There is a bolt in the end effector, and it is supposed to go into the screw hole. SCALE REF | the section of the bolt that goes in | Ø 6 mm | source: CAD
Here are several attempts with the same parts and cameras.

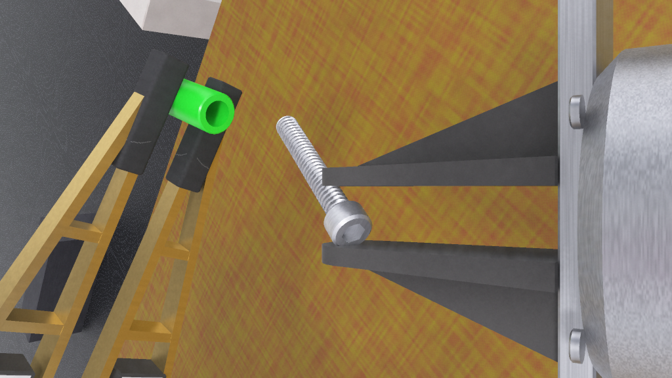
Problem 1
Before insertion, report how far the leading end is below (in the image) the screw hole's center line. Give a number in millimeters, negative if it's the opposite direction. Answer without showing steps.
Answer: -4
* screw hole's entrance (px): x=217, y=113
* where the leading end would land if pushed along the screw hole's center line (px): x=248, y=110
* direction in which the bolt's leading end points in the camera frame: [-0.38, -0.59, 0.71]

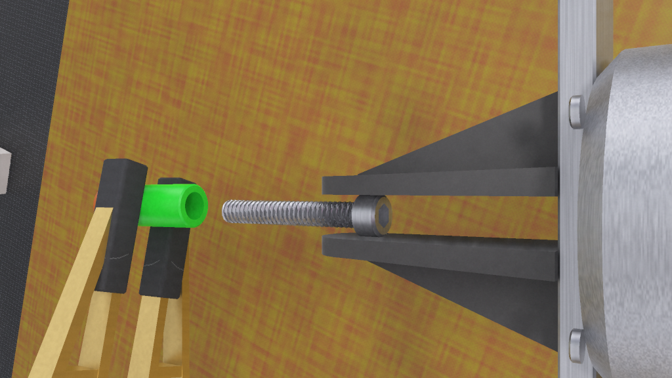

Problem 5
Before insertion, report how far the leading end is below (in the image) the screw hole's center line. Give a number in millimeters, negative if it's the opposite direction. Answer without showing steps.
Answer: +1
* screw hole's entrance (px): x=194, y=205
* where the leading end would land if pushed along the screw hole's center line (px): x=194, y=210
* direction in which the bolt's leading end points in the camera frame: [-0.85, 0.00, 0.53]

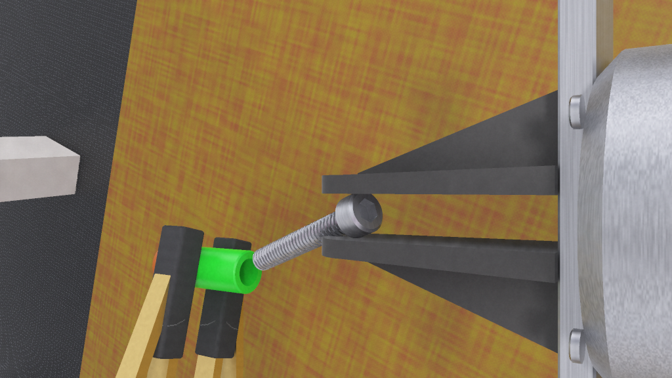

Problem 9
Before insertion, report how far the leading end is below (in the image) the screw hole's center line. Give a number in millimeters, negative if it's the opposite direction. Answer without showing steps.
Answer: -3
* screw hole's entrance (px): x=248, y=272
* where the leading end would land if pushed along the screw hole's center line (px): x=251, y=259
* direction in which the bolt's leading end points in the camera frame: [-0.60, 0.32, 0.73]

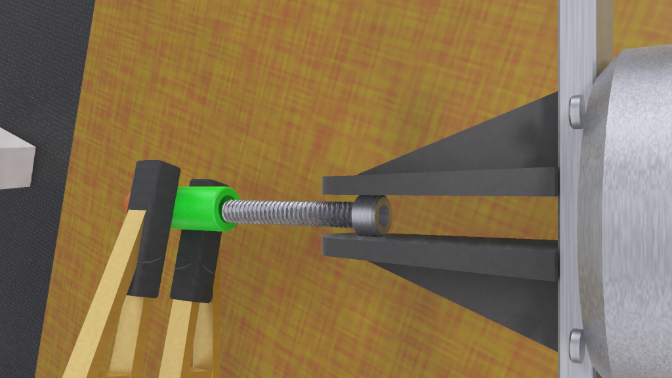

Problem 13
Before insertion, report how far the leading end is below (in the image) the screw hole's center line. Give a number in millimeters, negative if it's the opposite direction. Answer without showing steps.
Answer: +1
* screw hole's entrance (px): x=228, y=209
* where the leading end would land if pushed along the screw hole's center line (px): x=225, y=211
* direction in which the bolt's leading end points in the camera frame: [-0.85, 0.00, 0.53]

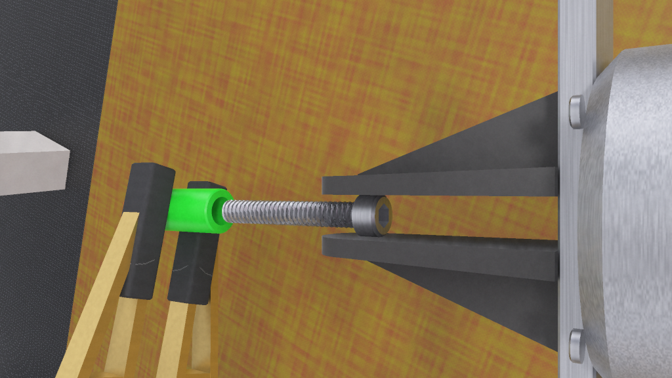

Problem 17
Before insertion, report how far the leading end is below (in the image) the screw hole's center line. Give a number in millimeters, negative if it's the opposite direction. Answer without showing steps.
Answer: 0
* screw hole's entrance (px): x=221, y=211
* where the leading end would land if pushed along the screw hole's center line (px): x=221, y=211
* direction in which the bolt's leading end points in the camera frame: [-0.85, 0.00, 0.53]

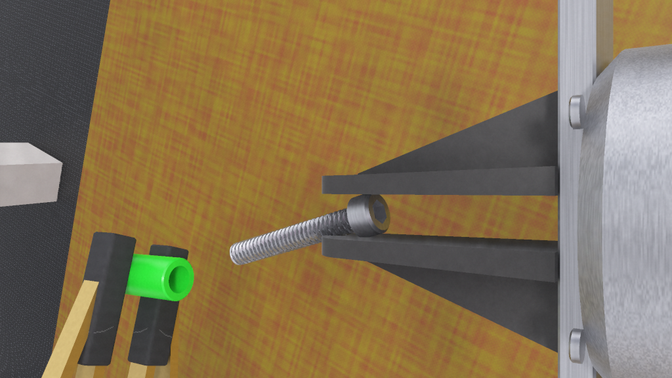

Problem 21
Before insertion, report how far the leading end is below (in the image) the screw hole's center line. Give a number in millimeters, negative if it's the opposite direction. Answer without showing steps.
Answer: -8
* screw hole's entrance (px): x=179, y=279
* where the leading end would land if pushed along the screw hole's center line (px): x=187, y=250
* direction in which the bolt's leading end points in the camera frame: [-0.78, 0.27, 0.57]

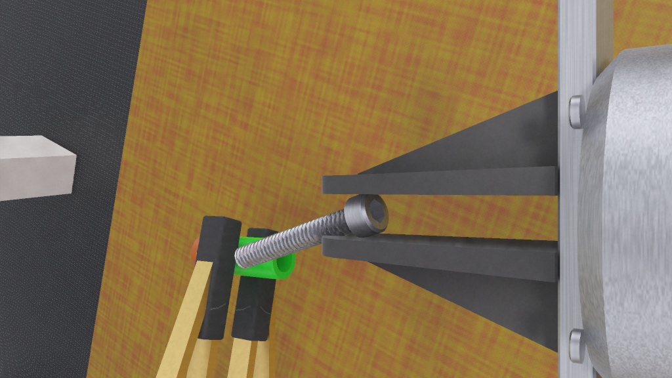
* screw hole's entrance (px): x=284, y=259
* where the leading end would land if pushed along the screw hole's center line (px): x=240, y=257
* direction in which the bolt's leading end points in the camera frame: [-0.74, 0.30, 0.61]

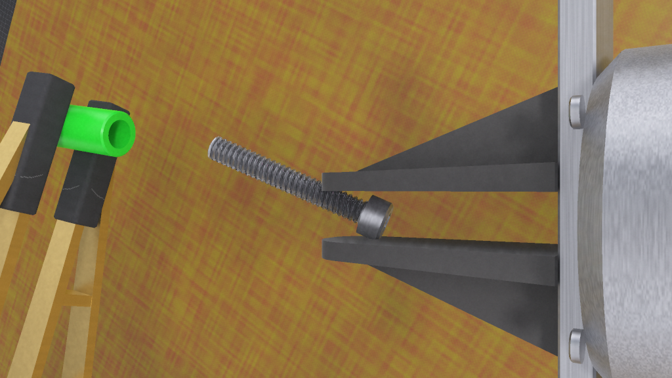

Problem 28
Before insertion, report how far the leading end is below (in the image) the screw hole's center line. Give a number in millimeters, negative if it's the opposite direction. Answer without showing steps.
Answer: 0
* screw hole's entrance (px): x=119, y=134
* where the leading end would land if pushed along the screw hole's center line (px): x=128, y=134
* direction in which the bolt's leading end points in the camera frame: [-0.90, -0.39, 0.18]
